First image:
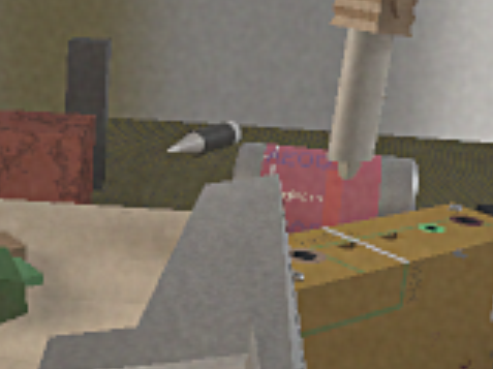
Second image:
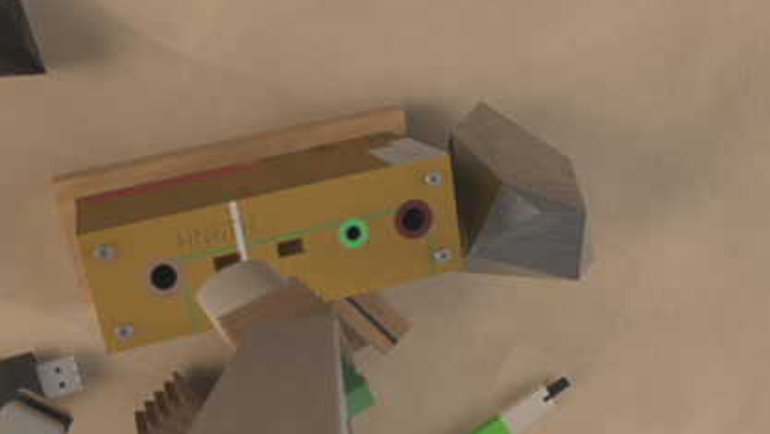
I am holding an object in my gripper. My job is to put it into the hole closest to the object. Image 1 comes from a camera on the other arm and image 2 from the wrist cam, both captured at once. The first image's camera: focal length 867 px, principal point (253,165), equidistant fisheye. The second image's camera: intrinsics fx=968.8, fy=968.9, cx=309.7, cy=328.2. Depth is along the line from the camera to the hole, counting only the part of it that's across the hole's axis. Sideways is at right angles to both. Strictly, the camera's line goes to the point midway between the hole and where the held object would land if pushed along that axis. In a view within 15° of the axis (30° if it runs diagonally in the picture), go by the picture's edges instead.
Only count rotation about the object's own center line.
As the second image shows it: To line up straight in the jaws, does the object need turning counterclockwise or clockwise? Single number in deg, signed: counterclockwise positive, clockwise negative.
-13

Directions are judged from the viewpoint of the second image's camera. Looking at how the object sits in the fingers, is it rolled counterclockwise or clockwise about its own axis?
Counterclockwise

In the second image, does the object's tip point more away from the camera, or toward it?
Away

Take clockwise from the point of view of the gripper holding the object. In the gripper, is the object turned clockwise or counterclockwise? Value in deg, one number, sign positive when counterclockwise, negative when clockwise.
13

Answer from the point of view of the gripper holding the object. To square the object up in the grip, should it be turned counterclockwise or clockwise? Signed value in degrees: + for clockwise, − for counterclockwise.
13
